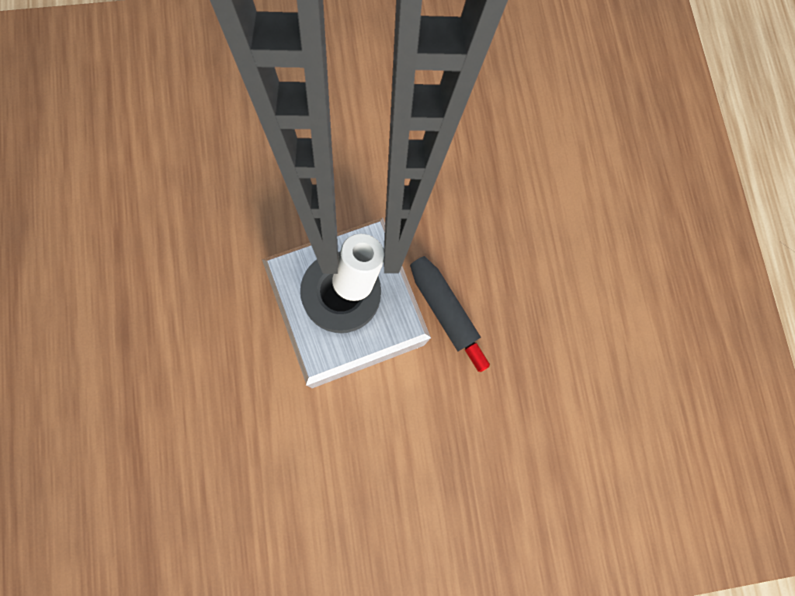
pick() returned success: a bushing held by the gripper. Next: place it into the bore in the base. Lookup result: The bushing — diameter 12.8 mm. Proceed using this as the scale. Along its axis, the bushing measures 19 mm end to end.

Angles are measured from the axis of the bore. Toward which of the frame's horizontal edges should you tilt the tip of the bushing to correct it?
Toward the top edge
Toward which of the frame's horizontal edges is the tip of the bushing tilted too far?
Toward the bottom edge
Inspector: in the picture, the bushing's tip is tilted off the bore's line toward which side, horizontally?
Left
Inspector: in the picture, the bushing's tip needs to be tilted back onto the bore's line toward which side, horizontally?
Right
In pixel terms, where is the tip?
x=352, y=281
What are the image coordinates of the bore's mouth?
x=340, y=290
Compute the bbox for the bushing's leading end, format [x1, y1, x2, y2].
[332, 263, 372, 300]
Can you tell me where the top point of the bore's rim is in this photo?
x=341, y=270
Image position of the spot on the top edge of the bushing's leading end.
x=352, y=263
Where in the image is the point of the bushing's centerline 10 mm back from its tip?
x=357, y=267
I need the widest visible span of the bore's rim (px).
42
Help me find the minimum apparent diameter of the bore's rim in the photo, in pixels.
41
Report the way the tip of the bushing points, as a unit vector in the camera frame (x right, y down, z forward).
[-0.22, 0.41, 0.88]
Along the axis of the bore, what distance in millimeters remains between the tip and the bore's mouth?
Can't tell exactly from nearly end-on: roughly 6 to 27 mm. A side view would help.
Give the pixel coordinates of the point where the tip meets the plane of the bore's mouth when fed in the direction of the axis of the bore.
x=353, y=290
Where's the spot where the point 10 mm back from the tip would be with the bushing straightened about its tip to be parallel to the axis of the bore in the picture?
x=352, y=273
